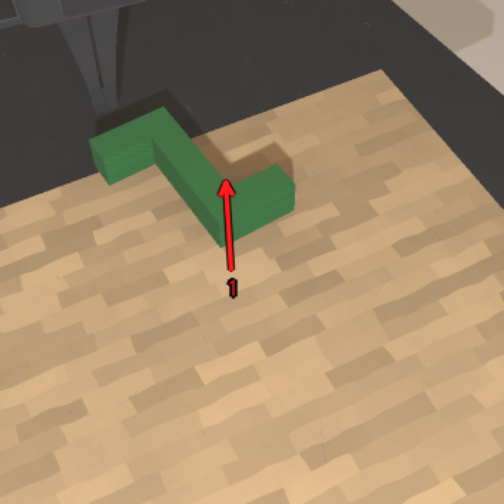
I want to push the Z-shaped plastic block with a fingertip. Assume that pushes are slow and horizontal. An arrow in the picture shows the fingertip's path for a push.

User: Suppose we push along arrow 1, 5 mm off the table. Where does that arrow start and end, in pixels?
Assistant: From (231, 269) to (225, 182)

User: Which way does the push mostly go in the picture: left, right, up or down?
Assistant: up

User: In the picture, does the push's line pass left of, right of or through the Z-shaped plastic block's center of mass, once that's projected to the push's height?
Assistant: Right of it

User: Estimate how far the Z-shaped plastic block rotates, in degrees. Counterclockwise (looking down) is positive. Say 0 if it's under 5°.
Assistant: 18
